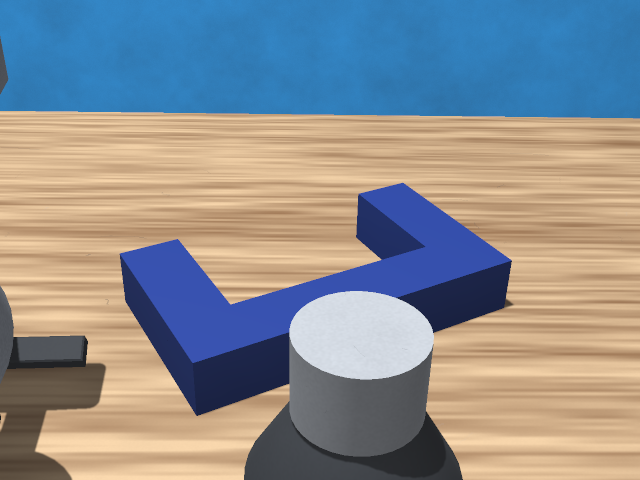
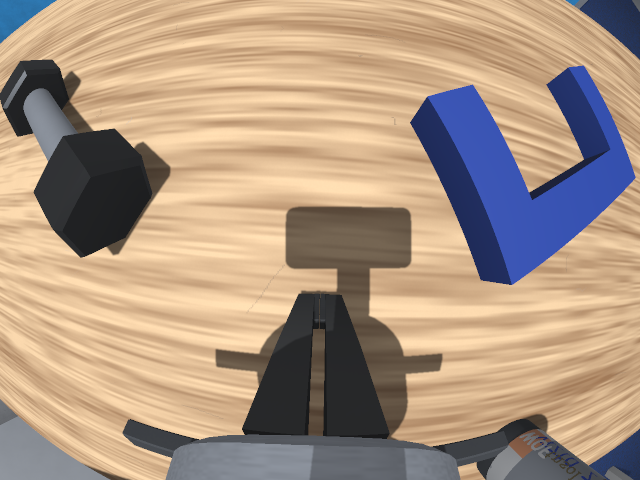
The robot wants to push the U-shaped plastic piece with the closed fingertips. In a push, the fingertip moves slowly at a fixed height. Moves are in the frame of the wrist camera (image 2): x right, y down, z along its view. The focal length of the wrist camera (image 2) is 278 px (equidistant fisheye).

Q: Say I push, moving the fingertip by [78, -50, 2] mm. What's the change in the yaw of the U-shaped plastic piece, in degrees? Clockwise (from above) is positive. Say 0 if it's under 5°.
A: 0

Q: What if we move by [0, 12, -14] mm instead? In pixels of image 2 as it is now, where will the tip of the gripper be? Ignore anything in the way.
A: [320, 336]

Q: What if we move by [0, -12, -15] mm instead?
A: [320, 273]
